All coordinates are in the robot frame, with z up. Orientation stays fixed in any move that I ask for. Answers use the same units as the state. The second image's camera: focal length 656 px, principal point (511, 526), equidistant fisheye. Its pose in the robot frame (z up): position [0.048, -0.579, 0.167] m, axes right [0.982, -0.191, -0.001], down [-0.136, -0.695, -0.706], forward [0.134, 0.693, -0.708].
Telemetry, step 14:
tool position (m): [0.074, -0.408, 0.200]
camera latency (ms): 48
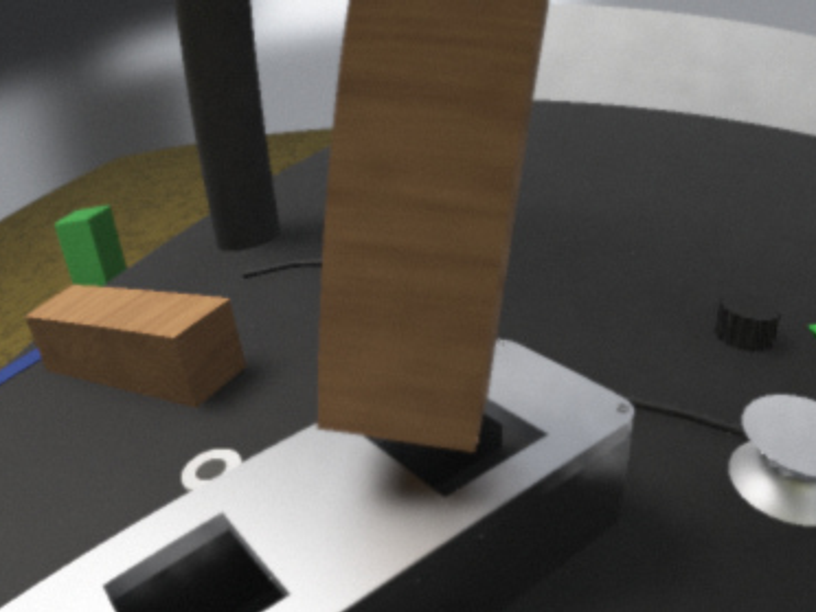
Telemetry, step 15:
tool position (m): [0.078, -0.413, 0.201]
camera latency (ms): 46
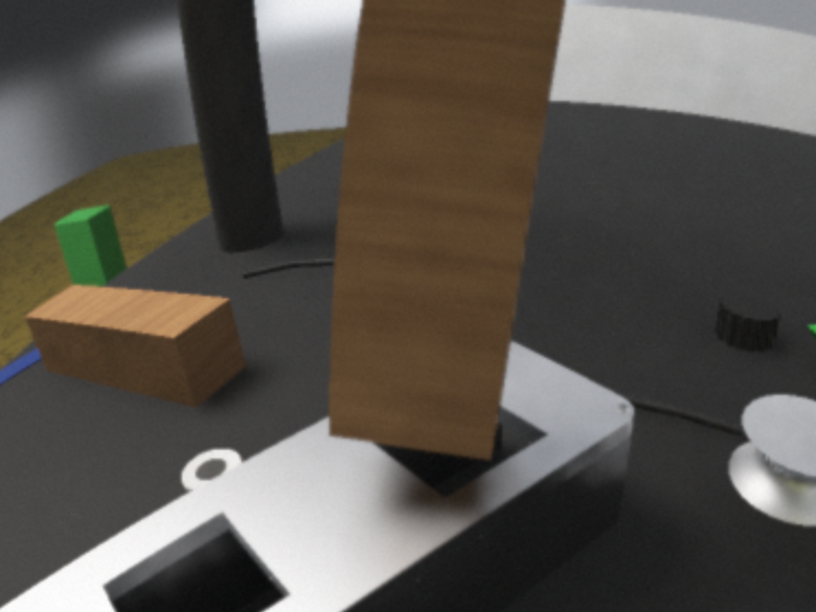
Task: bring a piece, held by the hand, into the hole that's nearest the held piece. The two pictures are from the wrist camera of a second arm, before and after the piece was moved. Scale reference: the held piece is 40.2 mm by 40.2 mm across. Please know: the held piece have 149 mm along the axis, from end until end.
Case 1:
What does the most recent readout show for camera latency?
46 ms
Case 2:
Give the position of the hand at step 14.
[0.074, -0.408, 0.200]
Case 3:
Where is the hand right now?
[0.078, -0.413, 0.201]
